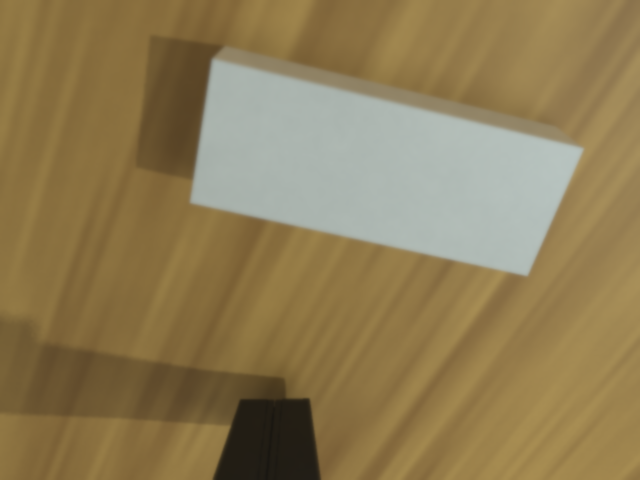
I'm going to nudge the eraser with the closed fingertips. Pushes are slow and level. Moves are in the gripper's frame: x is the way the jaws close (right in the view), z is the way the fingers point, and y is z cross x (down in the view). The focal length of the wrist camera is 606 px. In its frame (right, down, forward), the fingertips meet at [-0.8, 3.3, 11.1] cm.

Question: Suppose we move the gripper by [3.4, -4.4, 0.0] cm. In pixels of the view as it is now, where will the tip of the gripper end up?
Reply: [489, 192]

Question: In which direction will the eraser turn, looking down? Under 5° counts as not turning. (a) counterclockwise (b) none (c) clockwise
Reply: a
